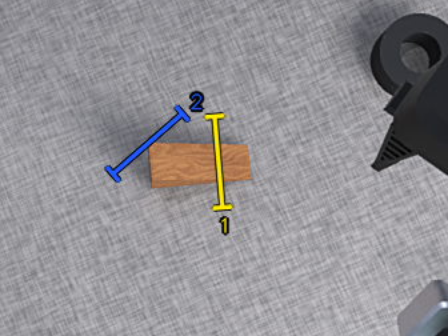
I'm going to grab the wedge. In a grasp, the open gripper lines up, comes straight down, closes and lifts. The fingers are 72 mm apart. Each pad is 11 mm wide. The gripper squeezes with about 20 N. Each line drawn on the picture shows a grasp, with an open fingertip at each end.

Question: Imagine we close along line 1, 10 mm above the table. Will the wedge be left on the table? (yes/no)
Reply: no
